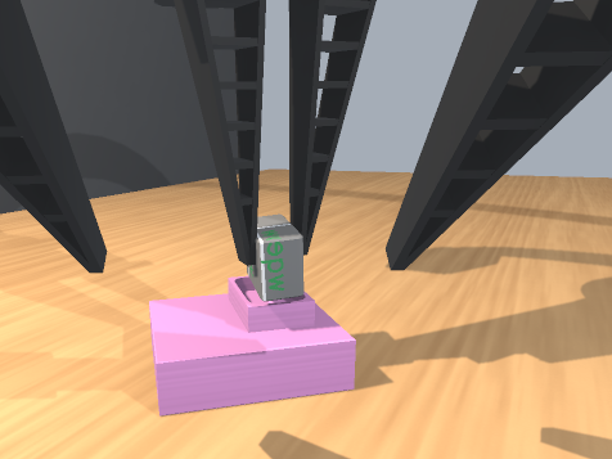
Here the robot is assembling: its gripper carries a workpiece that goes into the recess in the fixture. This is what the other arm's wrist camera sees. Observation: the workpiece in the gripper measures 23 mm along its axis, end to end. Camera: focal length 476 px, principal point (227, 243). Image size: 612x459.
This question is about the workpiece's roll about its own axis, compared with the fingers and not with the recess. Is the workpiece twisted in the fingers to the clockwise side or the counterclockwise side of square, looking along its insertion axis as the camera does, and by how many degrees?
the clockwise side, 16.4 degrees
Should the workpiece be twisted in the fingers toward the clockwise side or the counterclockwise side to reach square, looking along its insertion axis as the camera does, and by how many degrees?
the counterclockwise side, 16.4 degrees
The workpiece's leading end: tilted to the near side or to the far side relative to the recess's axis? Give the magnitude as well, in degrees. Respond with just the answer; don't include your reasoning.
7.9° to the far side
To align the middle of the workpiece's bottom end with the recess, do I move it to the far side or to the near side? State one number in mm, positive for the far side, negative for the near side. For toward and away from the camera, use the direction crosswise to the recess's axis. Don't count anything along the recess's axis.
+8.7
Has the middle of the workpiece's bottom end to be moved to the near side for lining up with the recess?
no
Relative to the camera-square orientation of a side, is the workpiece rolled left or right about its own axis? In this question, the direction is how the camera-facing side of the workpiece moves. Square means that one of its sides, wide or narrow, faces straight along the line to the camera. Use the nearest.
right
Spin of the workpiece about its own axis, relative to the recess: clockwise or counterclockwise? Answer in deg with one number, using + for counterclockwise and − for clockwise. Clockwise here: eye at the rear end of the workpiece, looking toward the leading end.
-2.1
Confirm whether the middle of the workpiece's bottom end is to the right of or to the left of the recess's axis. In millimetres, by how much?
2.3 mm right
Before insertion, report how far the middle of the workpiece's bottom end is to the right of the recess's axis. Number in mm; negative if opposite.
+2.3
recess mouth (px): (268, 288)
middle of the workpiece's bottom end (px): (273, 283)
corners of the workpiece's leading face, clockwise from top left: (248, 272), (283, 267), (302, 296), (263, 301)
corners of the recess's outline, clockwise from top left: (232, 278), (281, 274), (309, 299), (251, 305)
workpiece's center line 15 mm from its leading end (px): (272, 247)
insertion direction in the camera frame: [0.03, 0.97, 0.23]
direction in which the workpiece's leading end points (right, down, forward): [0.07, 0.93, 0.36]
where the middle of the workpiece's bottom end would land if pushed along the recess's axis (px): (273, 295)
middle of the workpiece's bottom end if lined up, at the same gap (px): (267, 276)
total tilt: 8.1°
